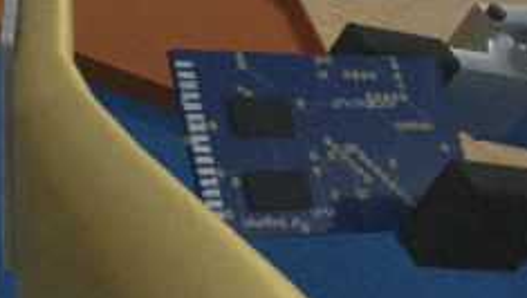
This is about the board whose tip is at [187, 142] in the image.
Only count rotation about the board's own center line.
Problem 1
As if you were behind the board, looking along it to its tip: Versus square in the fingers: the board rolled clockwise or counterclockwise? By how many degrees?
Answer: 28° counterclockwise

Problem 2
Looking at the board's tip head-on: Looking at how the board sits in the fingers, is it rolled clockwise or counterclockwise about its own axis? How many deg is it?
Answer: 28° clockwise

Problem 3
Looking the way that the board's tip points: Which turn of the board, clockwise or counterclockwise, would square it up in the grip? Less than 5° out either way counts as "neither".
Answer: clockwise
